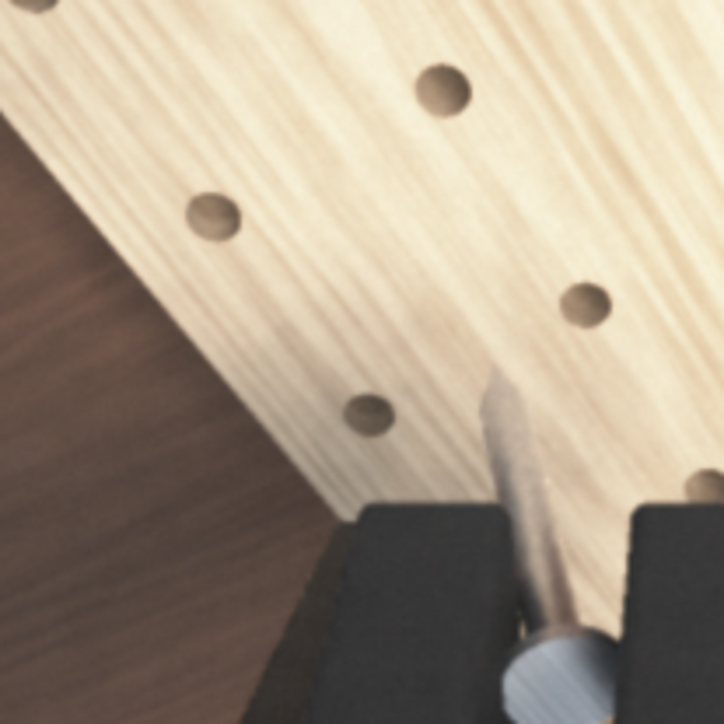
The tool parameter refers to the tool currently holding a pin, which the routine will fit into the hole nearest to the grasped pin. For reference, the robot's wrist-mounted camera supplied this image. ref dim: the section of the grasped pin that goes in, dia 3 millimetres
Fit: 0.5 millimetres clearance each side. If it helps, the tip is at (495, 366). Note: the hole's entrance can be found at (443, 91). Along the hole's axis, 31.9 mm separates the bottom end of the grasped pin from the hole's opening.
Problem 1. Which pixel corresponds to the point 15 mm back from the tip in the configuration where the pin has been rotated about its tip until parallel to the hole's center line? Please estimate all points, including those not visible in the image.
(489, 515)
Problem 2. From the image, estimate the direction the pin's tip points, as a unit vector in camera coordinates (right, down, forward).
[-0.22, -0.69, 0.69]
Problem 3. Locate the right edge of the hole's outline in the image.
(472, 94)
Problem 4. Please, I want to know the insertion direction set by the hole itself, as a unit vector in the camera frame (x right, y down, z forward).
[-0.08, -0.66, 0.75]
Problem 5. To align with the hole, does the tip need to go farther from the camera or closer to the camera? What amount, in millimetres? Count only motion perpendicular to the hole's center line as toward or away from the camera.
2.3 mm closer
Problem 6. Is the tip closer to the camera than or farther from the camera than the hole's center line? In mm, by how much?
2.3 mm farther
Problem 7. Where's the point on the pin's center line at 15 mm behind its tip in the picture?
(530, 524)
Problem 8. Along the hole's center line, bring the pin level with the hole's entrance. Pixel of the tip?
(503, 127)
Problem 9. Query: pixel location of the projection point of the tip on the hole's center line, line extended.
(422, 326)
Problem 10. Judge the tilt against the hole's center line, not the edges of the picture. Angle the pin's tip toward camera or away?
away
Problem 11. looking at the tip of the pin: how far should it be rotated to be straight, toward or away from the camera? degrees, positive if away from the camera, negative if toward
+2°
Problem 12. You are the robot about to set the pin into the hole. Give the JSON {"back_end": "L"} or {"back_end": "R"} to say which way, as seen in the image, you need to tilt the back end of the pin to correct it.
{"back_end": "L"}
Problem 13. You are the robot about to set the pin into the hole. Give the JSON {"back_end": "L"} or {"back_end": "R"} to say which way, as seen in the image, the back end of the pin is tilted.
{"back_end": "R"}
